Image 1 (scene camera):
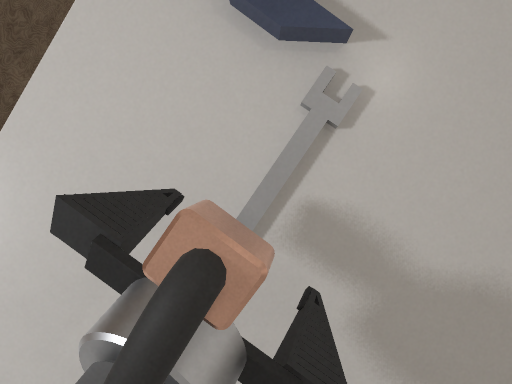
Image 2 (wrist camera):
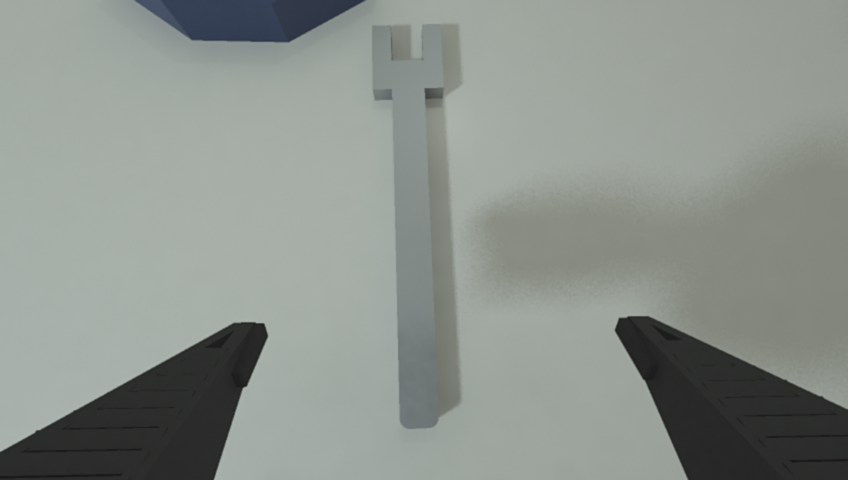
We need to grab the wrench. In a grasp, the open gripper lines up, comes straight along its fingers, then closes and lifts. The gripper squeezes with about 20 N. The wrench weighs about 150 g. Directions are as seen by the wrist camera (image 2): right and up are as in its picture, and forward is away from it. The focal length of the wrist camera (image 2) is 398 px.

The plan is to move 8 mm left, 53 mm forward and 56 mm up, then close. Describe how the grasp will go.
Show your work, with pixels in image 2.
Open fingertips: [301, 143] and [523, 141]
Their height above the table: 19 mm
Way in: clear.
Between the pads: nothing. They close 14 mm short of it.
Answer: The fingers miss it, and close on air.

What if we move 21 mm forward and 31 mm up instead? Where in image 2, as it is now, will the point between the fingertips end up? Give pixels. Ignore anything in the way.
[439, 202]

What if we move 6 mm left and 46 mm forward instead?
[419, 297]
